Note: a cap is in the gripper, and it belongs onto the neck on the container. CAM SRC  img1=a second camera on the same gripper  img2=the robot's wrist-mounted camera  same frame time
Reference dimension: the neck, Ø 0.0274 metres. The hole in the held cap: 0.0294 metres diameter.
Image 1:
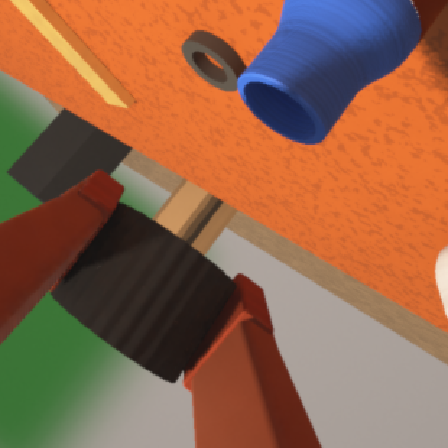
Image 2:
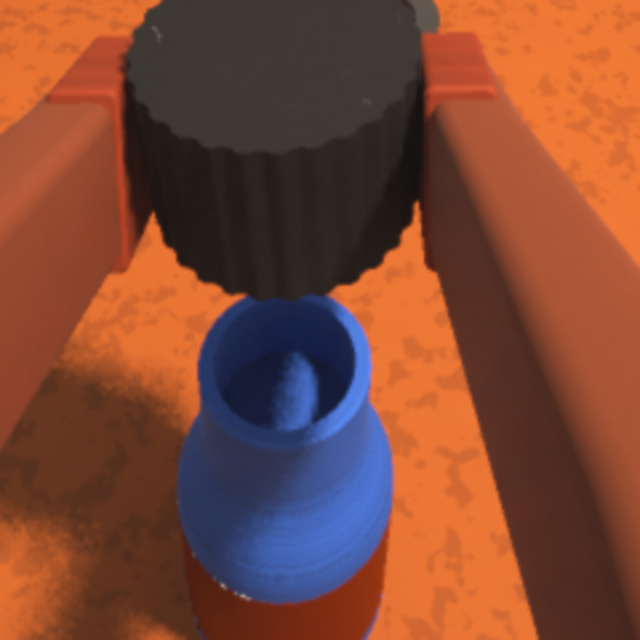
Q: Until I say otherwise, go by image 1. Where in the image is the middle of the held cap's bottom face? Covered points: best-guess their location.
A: x=175, y=244

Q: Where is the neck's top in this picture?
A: x=278, y=111

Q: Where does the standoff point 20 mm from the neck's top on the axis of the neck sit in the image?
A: x=234, y=169

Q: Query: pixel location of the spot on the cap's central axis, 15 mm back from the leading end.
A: x=138, y=298

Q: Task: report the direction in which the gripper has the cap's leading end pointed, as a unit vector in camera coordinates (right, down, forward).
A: [0.56, -0.79, 0.25]

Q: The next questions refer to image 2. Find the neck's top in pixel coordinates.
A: x=284, y=360

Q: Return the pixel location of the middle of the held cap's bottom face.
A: x=287, y=185

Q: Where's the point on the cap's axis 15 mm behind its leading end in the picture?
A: x=280, y=103

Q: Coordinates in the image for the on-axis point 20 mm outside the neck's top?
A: x=283, y=281

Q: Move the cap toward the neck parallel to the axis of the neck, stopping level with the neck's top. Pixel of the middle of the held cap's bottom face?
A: x=288, y=377

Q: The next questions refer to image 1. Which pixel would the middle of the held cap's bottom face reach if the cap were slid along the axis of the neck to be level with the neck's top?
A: x=280, y=107

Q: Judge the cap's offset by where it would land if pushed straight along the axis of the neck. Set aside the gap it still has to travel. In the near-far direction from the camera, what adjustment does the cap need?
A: Move it farther from the camera.

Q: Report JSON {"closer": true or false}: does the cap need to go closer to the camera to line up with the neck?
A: {"closer": false}

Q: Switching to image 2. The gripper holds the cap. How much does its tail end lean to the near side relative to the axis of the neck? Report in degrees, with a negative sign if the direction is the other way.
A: 0
